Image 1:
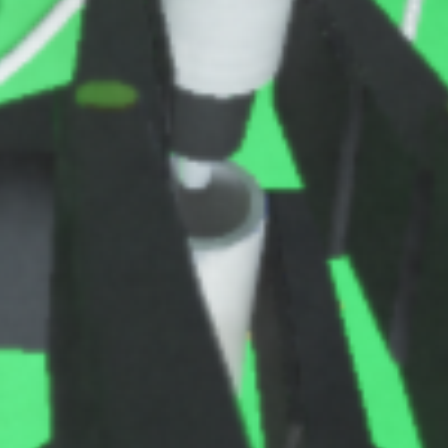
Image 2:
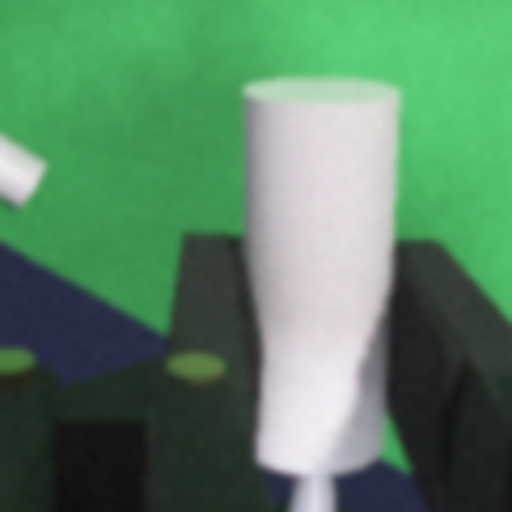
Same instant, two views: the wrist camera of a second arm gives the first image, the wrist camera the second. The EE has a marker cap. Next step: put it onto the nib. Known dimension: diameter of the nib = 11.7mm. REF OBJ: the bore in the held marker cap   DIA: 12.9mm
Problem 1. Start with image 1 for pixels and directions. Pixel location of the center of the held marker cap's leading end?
[199, 199]

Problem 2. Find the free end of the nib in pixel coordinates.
[194, 178]

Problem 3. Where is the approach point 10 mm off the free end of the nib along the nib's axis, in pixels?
[186, 231]

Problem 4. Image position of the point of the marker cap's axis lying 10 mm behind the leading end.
[194, 251]

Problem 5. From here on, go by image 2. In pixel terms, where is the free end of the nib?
[316, 459]

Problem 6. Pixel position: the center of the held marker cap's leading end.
[312, 442]

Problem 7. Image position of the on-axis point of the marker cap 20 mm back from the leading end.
[316, 281]

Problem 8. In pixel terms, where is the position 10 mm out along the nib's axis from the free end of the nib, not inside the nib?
[323, 382]

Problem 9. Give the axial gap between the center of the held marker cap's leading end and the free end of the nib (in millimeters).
2.7

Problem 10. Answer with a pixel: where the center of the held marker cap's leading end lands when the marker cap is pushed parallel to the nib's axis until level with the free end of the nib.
[310, 462]

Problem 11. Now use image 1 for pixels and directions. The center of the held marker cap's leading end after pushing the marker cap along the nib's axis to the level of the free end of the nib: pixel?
[201, 184]

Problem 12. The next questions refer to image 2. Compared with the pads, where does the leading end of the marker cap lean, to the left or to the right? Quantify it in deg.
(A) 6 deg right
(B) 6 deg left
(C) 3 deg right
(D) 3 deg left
C

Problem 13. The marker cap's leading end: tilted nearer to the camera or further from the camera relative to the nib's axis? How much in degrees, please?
0 deg

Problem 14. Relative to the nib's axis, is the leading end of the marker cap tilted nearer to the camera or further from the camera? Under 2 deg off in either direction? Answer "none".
none

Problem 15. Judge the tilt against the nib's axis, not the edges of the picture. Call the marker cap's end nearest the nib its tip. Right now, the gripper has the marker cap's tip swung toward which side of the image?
Right

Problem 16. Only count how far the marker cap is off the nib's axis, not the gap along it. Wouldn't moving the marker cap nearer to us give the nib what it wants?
No
